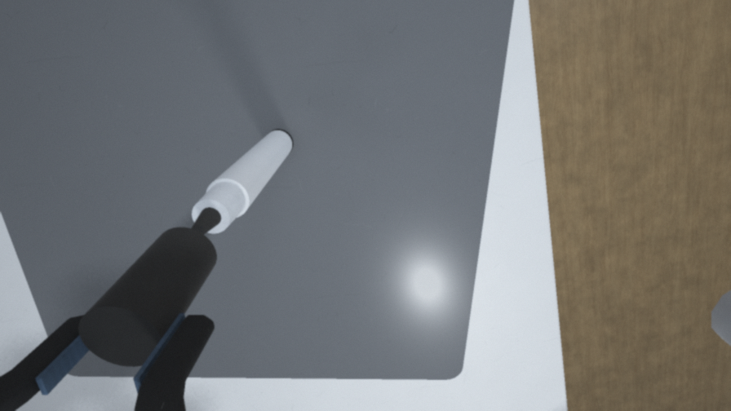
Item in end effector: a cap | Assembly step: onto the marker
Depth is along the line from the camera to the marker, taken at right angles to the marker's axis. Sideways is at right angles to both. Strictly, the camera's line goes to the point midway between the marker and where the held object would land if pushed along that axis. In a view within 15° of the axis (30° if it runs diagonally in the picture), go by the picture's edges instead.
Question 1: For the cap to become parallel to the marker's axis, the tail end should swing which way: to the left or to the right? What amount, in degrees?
2° left

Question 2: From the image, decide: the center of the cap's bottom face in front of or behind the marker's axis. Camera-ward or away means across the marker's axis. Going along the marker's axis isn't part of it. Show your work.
Leading end at (187,252), marker at (197,230)
Gap along the axis ≈ 9.2 mm
Pushed straight on, it lands at (199,238)
Its miss has a component of 5.2 px away from the viewer
Scale that way ≈ 2.64 px/mm
Offset = 5.2 / 2.64 = 2.0 mm
=> Behind

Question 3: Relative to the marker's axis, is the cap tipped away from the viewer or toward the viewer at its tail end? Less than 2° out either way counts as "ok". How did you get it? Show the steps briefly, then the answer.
If it were straight, the cap would be seen about 38° from end-on
It's seen about 41° from end-on
Its tail end leans 41 - 38 = 3° away from the viewer, so its leading end points toward the viewer
=> Away
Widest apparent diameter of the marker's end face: 14 px
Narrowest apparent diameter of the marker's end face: 11 px
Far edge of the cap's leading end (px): (171,269)
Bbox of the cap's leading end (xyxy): [157, 226, 217, 276]
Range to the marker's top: 13.7 cm
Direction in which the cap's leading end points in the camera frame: [0.00, -0.44, 0.90]
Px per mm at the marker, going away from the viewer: 2.7
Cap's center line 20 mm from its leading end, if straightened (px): (153,290)
